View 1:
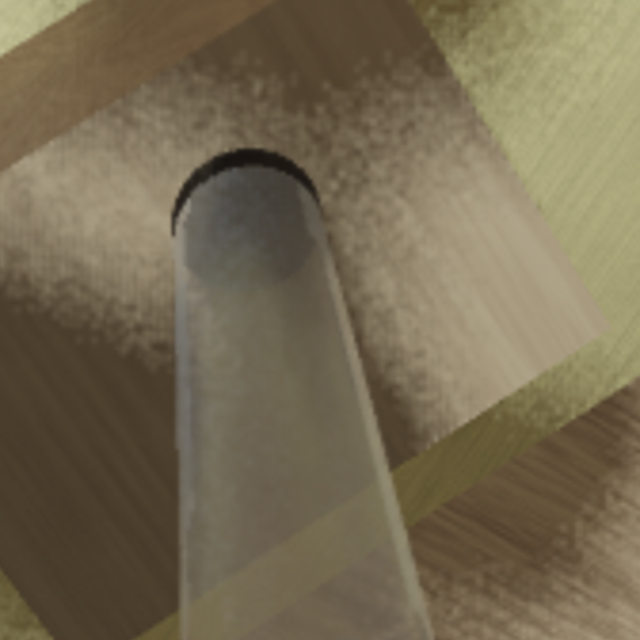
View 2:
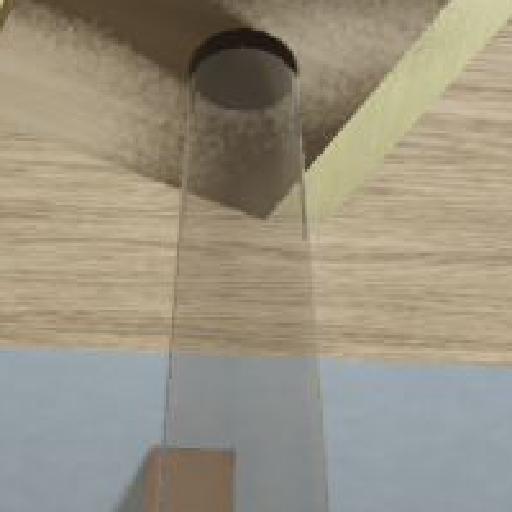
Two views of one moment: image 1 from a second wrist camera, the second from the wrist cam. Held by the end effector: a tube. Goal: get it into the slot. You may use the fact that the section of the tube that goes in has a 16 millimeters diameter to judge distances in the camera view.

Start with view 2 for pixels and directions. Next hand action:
It's lined up and straight, so push it straight in.
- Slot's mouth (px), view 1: [247, 220]
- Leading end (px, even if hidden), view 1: [248, 233]
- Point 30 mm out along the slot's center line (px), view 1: [268, 378]
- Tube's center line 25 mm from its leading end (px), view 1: [267, 365]
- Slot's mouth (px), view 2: [243, 71]
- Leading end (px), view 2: [243, 85]
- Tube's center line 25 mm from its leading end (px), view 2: [243, 221]
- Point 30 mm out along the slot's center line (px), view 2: [243, 234]
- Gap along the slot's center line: 3.1 mm
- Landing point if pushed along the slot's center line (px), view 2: [243, 71]
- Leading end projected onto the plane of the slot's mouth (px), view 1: [247, 220]
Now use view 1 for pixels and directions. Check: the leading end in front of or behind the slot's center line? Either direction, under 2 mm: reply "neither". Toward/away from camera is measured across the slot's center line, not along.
neither
